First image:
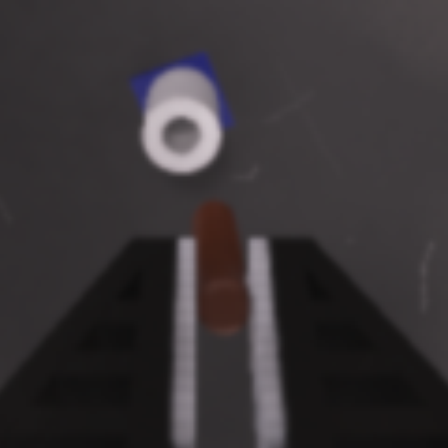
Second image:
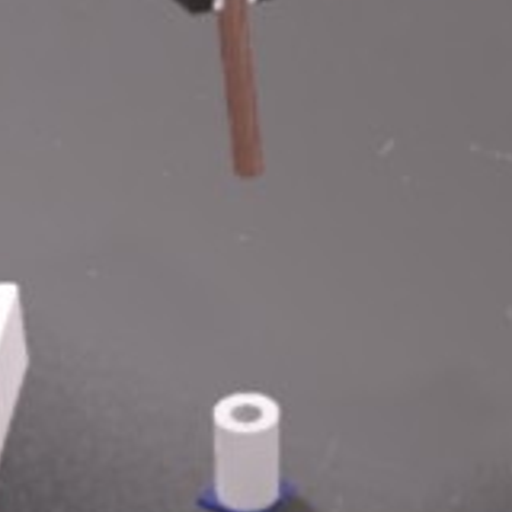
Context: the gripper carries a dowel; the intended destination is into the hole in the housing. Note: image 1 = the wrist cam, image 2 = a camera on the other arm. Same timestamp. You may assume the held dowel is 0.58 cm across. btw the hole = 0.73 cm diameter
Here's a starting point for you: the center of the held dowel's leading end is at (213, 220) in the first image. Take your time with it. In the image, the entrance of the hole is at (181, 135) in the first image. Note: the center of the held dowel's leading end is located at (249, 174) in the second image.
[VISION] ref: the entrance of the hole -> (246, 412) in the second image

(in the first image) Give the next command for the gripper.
Swing the dowel's tail end 10° farther from the camera, pivoting on its tip. Shift the dowel 5.0 mm left and 5.0 mm farther from the camera. Then push it straight in.
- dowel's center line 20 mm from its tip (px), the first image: (217, 255)
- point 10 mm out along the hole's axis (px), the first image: (181, 153)
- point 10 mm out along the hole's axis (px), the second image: (245, 373)
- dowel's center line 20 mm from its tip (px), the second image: (238, 74)
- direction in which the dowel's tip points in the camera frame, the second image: [0.09, 0.92, 0.39]
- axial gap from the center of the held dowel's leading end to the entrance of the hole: 52.8 mm
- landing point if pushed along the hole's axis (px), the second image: (253, 394)
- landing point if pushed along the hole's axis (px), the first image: (209, 109)
